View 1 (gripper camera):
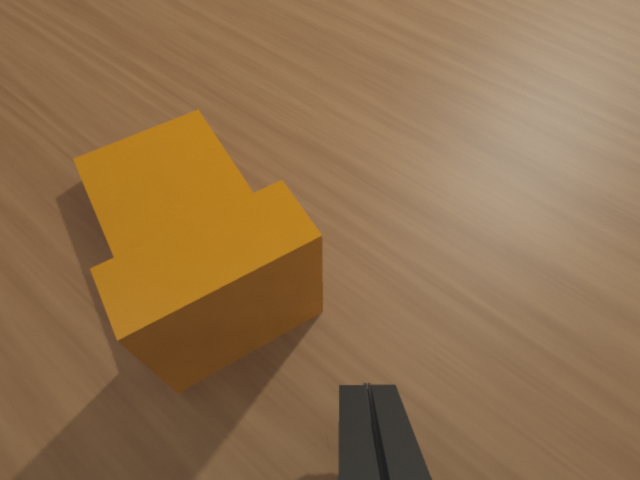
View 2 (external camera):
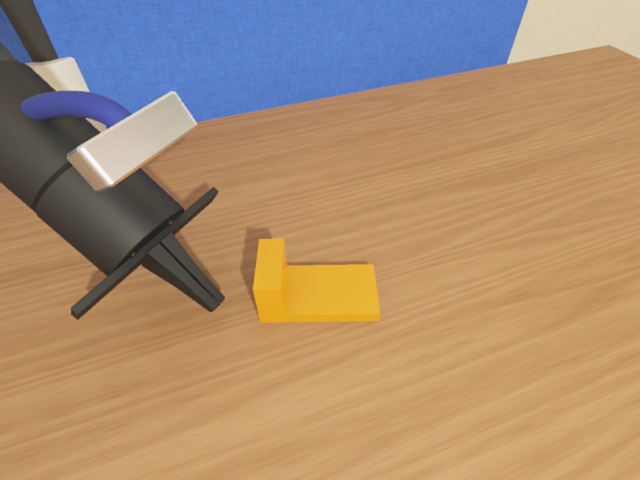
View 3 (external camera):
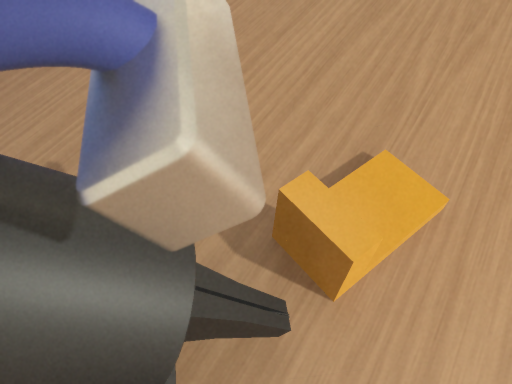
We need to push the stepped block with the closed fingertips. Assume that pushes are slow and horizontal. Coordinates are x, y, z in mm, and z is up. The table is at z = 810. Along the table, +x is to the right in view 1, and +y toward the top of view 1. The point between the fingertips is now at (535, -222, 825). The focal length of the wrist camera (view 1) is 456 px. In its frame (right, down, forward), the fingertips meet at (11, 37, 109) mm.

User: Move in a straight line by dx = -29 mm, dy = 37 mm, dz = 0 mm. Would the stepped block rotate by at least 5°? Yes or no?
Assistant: Yes

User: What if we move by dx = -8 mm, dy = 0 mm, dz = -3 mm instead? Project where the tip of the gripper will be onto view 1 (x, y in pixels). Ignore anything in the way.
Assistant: (333, 398)
